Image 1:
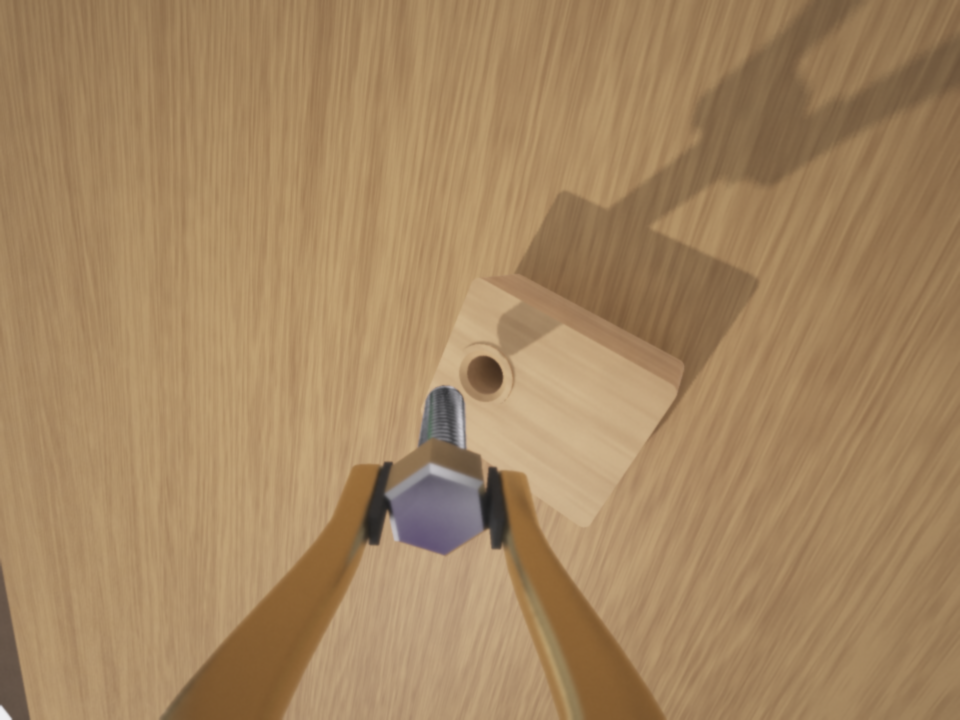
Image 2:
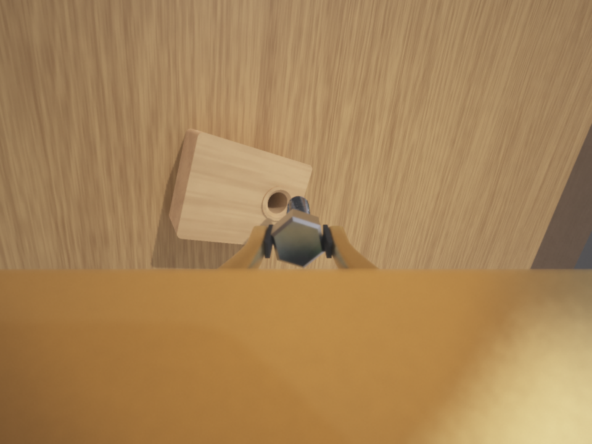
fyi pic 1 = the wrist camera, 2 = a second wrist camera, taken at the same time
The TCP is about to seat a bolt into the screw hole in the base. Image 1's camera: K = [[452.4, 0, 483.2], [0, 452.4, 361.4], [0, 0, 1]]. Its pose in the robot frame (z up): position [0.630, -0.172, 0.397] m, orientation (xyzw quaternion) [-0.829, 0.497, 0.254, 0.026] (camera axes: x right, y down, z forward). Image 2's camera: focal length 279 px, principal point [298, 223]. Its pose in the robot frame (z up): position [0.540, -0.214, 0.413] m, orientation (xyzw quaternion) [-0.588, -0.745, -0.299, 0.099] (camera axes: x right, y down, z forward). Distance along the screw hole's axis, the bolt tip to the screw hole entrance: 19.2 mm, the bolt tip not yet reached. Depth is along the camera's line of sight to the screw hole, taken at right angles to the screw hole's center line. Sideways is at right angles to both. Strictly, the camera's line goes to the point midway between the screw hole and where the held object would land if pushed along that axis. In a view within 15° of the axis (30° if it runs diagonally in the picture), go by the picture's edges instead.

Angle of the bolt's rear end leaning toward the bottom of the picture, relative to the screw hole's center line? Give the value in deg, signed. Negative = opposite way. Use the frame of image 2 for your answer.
15
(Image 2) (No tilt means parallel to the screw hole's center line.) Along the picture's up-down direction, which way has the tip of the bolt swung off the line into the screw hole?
Upward
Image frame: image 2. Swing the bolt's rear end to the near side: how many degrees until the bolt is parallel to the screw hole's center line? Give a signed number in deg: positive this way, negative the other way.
-27
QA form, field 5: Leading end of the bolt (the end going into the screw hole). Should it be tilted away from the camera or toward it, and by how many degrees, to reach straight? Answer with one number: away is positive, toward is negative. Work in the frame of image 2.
-27°
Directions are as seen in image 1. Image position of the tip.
[445, 402]
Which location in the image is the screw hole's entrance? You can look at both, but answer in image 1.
[482, 376]
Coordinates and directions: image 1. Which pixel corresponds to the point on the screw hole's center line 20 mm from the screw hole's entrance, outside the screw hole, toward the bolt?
[451, 392]
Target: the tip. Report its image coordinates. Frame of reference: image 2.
[298, 206]
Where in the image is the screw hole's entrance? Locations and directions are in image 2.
[279, 203]
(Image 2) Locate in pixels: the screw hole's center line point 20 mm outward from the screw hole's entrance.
[295, 213]
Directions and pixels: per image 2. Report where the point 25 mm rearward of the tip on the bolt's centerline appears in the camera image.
[298, 220]
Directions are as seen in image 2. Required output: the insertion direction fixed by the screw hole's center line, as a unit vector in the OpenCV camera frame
[-0.50, -0.33, 0.80]
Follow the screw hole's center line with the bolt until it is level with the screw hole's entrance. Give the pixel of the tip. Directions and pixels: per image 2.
[282, 197]
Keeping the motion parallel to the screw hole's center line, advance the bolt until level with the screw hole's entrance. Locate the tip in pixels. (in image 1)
[475, 386]
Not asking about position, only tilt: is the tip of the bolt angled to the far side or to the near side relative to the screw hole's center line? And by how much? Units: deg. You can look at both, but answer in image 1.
23° to the far side
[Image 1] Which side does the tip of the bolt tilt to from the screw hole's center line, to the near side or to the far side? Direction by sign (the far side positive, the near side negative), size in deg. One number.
23
